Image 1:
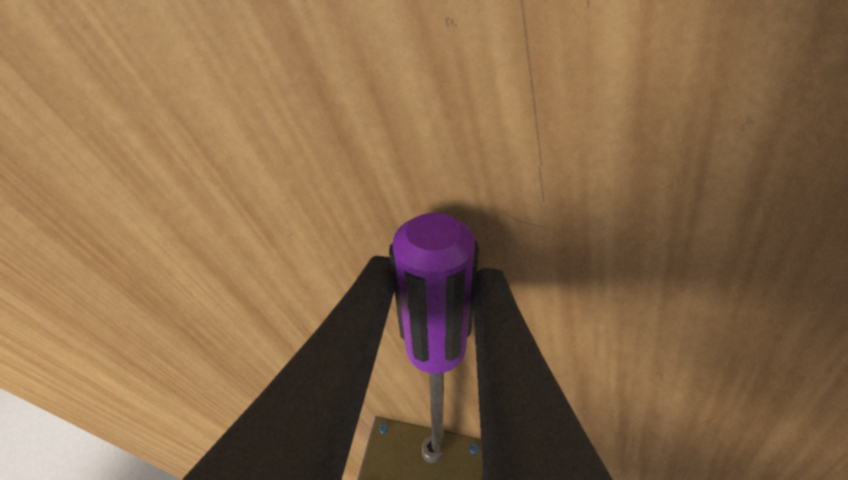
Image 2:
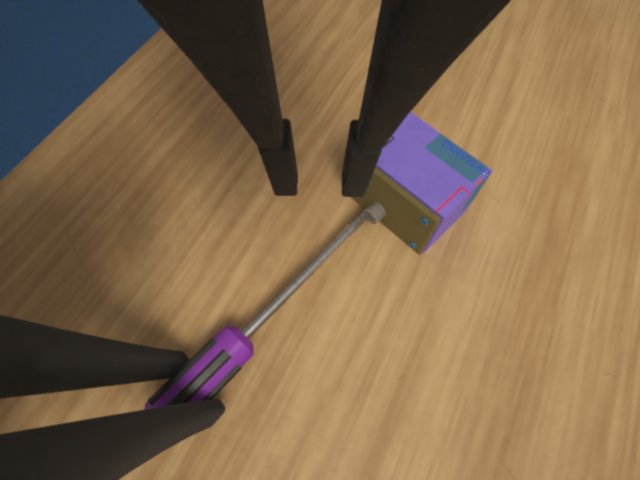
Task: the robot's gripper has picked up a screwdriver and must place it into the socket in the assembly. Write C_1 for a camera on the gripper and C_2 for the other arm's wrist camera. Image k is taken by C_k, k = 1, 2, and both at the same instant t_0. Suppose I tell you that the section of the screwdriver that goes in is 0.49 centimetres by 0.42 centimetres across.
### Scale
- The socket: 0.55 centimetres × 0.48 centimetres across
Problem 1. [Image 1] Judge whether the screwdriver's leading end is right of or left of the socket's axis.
right
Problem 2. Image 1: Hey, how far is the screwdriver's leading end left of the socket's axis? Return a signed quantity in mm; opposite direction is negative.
-2
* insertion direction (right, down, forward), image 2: [0.71, -0.62, 0.33]
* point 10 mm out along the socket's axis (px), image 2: (356, 229)
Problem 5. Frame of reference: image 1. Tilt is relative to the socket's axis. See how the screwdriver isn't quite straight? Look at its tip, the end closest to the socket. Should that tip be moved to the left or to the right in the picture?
Left
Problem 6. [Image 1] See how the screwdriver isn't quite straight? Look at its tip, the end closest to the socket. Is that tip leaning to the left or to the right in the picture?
Right
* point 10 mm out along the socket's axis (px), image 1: (433, 438)
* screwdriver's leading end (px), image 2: (364, 215)
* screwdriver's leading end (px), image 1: (437, 448)
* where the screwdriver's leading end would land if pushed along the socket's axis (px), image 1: (437, 449)
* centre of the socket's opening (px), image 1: (432, 446)
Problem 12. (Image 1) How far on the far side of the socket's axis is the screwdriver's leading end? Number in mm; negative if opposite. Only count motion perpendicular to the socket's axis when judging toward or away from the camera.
-1
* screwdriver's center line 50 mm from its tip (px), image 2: (296, 283)
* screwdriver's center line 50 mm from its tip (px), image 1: (436, 399)
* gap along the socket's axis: 1 mm
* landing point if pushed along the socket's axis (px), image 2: (366, 213)
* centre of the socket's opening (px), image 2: (369, 217)
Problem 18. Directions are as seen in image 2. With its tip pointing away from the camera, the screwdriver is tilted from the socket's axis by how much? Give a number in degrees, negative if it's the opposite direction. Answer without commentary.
1
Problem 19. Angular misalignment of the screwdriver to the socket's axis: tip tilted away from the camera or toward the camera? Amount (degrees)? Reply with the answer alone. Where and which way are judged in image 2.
away, 1°
